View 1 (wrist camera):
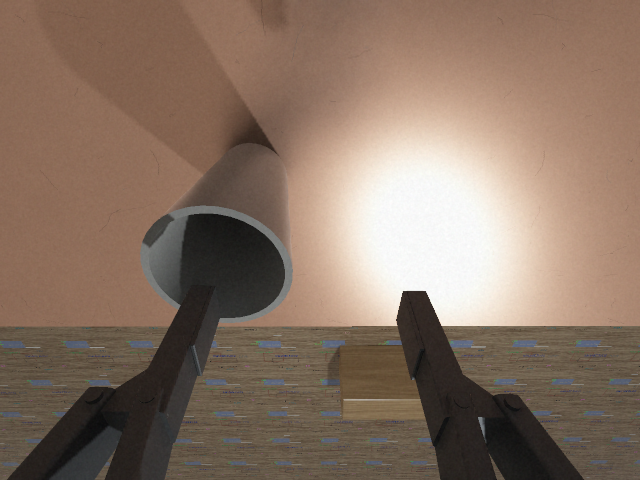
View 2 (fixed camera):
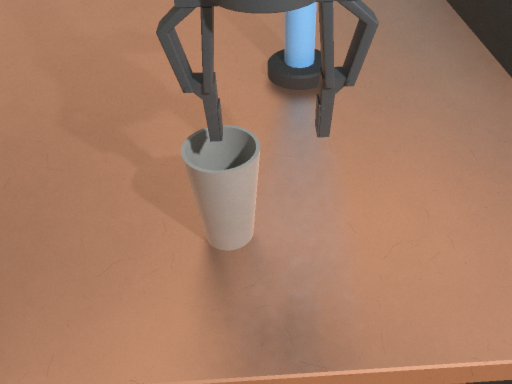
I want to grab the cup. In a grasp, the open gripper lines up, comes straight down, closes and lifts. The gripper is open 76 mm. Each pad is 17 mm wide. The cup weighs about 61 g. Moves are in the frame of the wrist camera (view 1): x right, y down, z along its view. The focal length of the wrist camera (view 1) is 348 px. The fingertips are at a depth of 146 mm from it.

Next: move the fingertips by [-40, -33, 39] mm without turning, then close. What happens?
It's held firmly, and lifts cleanly.
